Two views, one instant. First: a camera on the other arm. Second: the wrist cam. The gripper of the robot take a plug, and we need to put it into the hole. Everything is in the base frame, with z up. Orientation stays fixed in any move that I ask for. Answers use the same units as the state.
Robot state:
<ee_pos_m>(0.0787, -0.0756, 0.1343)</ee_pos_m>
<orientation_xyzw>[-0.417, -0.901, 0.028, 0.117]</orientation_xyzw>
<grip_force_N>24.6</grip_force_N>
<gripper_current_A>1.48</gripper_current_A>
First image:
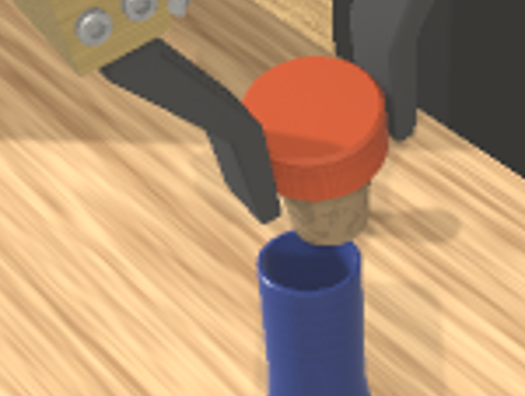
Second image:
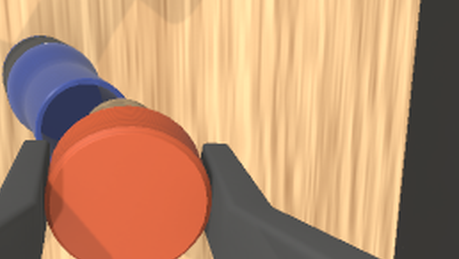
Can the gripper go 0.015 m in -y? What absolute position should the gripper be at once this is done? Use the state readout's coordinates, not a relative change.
(0.0787, -0.0906, 0.1343)
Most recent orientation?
[-0.417, -0.901, 0.028, 0.117]
